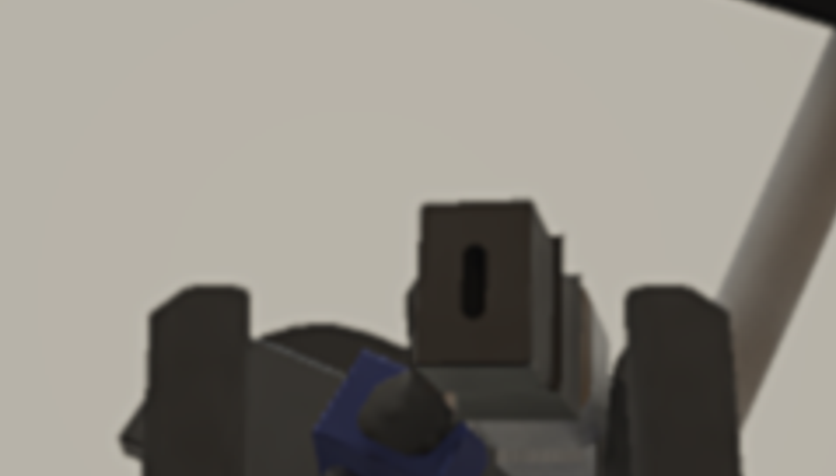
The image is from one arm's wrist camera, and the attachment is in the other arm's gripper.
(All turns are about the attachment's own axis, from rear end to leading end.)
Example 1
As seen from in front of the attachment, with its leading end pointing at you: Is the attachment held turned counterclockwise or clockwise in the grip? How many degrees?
Counterclockwise, 22.7 degrees
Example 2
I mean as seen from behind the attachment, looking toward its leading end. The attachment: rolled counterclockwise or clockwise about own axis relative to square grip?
Clockwise
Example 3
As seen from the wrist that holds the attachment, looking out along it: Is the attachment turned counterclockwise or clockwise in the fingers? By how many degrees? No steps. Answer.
Clockwise, 22.7 degrees
